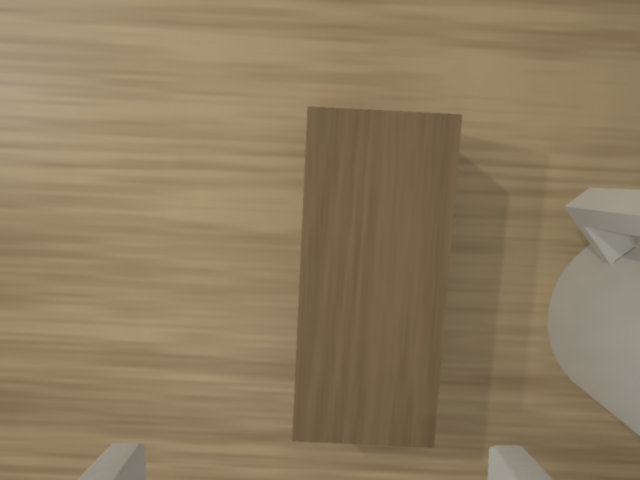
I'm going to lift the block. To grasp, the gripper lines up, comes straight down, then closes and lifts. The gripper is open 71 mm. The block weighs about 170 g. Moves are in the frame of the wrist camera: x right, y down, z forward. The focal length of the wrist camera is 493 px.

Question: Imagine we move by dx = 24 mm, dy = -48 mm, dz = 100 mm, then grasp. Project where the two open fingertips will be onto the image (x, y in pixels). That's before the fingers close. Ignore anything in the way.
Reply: (290, 236) and (463, 237)

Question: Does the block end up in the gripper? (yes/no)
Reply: yes
